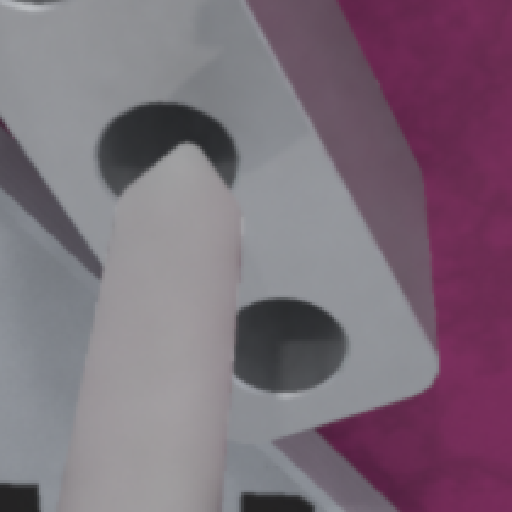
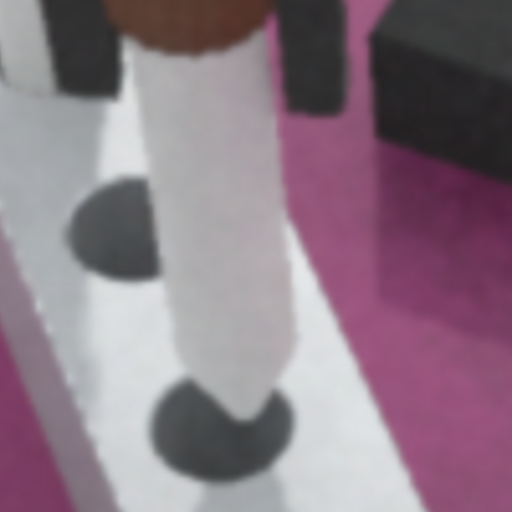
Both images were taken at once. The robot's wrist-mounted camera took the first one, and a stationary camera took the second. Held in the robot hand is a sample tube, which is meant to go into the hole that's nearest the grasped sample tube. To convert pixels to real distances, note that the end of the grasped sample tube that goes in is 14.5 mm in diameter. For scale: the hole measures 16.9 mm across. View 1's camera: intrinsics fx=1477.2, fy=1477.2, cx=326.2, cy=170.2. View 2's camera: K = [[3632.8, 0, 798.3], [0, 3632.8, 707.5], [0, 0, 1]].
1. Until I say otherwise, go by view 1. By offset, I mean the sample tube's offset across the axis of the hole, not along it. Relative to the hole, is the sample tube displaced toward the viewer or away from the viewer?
Toward the viewer

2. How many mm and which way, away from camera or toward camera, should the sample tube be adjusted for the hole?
2 mm away from the camera.

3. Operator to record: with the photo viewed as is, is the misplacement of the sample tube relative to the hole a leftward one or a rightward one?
Rightward

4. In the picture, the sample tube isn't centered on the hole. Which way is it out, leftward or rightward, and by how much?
Rightward, 2 mm

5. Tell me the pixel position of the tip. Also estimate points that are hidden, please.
(188, 155)

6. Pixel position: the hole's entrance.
(167, 164)

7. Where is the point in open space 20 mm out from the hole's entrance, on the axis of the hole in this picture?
(151, 269)

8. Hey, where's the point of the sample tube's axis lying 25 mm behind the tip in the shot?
(169, 291)

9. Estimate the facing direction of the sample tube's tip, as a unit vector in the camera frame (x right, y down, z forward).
[0.00, -0.58, 0.81]

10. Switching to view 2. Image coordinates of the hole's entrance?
(221, 423)

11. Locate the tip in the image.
(244, 408)

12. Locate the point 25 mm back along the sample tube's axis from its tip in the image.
(227, 273)

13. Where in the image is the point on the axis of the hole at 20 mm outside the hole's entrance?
(207, 317)

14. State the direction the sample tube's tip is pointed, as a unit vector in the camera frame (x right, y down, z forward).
[-0.05, 0.54, 0.84]

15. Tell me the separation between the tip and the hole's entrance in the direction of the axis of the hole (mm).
1 mm

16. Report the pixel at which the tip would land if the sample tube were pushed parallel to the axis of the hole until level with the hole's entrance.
(245, 412)

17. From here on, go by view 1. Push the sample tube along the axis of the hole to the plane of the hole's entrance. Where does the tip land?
(188, 151)

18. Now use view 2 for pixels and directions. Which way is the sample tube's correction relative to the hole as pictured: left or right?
Left

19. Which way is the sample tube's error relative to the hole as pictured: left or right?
Right
